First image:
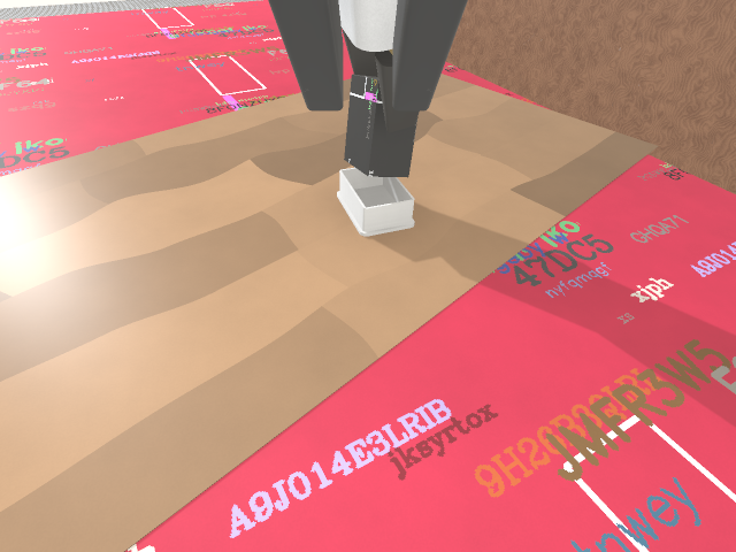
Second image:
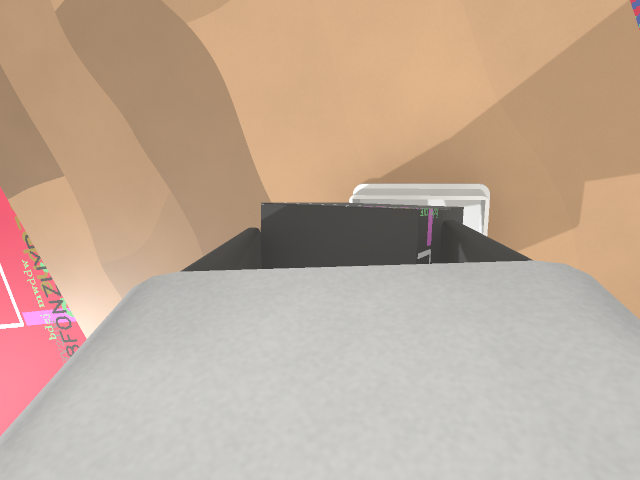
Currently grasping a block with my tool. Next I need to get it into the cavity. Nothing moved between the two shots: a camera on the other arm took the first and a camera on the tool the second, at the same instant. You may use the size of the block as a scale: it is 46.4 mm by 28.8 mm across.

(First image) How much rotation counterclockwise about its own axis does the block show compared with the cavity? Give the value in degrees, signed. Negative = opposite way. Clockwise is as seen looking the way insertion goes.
0
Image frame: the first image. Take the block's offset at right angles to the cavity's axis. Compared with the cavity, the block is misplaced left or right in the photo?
Left
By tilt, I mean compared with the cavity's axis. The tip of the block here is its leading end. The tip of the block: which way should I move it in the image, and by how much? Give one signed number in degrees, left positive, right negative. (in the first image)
-4°
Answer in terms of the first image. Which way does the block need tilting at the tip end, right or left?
Right
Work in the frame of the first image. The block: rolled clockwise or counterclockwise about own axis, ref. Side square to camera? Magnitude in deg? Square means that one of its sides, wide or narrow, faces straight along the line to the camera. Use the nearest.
counterclockwise, 24°
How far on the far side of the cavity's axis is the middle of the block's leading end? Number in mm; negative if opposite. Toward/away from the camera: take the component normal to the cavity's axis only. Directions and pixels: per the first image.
6
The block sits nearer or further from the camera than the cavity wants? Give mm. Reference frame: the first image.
Further, 6 mm.
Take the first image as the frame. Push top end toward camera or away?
toward
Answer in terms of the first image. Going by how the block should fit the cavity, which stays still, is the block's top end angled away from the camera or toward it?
The top end is angled 16 degrees away from the camera.
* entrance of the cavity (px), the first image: (375, 184)
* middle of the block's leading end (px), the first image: (374, 168)
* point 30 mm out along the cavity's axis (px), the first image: (377, 143)
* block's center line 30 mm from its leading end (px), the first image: (380, 122)
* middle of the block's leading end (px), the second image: (398, 242)
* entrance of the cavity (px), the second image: (415, 240)
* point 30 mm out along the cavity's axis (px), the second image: (409, 263)
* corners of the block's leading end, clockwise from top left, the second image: (345, 202), (464, 206), (458, 287), (342, 272)
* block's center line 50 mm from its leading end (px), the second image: (340, 257)
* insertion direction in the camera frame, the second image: [0.28, -0.27, 0.92]
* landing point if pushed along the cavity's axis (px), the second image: (400, 236)
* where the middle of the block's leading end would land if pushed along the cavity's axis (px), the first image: (374, 180)
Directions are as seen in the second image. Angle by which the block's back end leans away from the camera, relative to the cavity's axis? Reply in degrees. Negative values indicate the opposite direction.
-6
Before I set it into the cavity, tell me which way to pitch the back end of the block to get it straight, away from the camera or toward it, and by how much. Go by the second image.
Away from the camera by 6°
